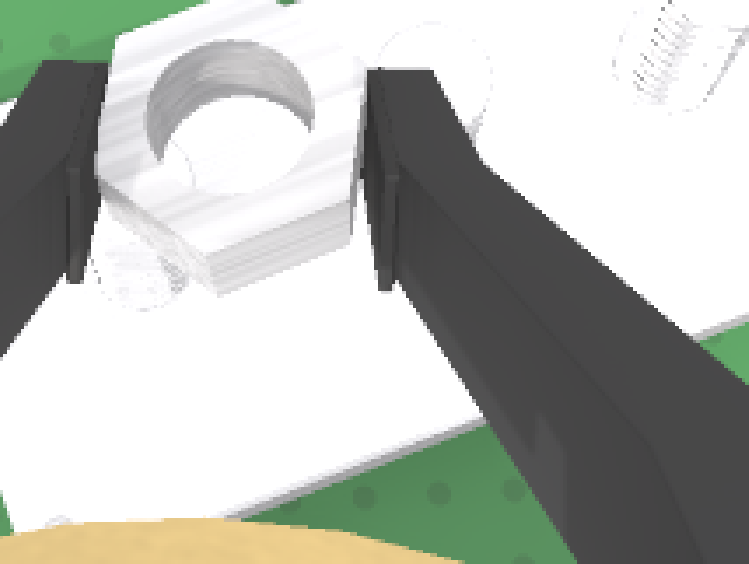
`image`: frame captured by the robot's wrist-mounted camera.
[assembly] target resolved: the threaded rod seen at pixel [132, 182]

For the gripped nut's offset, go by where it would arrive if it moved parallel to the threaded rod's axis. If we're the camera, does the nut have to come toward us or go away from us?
away from us

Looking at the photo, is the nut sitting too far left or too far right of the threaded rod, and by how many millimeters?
Too far right, 12.5 mm

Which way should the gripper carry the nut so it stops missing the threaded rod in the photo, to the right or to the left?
It should carry it to the left.

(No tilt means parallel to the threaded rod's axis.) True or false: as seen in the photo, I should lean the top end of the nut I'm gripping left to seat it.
False

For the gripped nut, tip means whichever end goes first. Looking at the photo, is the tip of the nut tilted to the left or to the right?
To the right.

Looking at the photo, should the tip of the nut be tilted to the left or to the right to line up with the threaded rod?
To the left.
